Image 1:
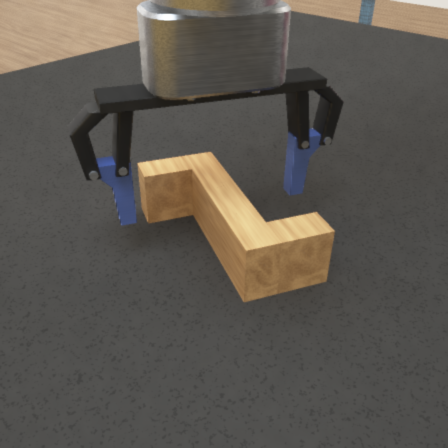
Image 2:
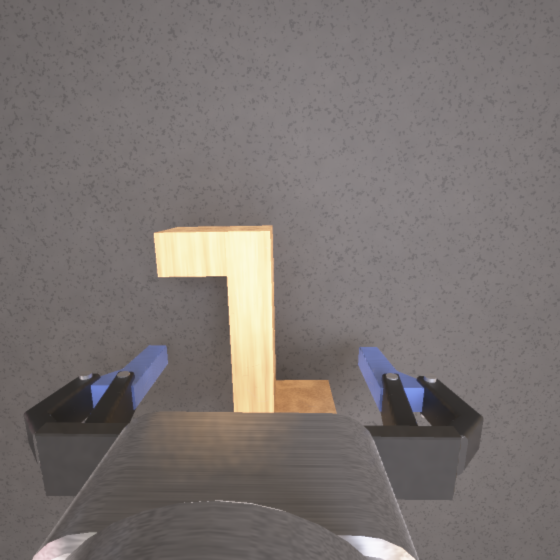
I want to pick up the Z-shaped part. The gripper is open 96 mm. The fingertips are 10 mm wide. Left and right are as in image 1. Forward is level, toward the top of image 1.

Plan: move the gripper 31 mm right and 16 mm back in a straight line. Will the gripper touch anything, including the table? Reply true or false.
false
